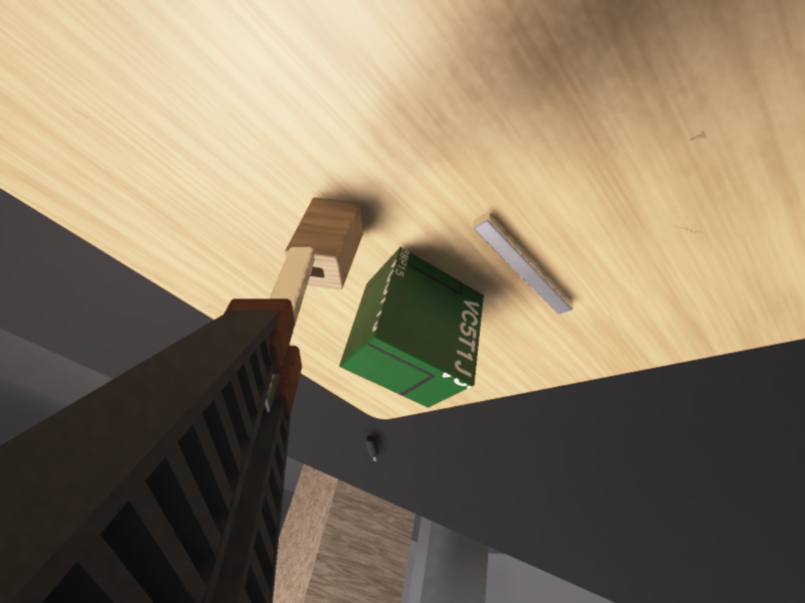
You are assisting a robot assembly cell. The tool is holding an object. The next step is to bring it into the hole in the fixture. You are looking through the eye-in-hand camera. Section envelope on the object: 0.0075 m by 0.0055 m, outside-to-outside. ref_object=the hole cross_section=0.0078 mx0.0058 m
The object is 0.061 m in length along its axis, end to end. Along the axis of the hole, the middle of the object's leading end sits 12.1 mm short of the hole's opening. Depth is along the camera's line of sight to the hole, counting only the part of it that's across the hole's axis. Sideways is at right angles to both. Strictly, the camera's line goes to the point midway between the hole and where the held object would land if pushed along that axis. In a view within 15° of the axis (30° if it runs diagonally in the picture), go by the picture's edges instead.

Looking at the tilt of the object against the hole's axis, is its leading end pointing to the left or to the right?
left
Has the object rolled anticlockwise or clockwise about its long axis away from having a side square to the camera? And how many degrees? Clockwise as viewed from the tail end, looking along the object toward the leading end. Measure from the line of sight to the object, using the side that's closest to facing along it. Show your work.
Across its leading end, its midline runs from [290, 254] to [314, 254]
Square to the camera, that would run from [290, 250] to [313, 258]
So it's rolled about 23° anticlockwise
So: anticlockwise, 23 degrees
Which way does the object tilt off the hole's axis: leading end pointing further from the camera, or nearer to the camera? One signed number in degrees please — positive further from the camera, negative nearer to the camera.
20
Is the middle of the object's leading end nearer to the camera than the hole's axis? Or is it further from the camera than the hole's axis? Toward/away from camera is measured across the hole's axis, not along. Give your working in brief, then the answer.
Leading end at [302, 254], hole at [314, 271]
Gap along the axis ≈ 12.1 mm
Pushed straight in, it lands at [314, 228]
Its miss has a component of 39.0 px nearer to the camera
Scale that way ≈ 1.84 px/mm
Offset = 39.0 / 1.84 = 21.2 mm
So: nearer
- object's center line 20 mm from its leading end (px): [289, 289]
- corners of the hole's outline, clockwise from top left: [302, 264], [322, 267], [325, 278], [305, 275]
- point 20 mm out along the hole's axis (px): [295, 314]
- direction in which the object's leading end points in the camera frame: [-0.01, -0.57, 0.82]
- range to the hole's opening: 16.0 cm
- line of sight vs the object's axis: 31 degrees
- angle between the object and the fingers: 0 degrees
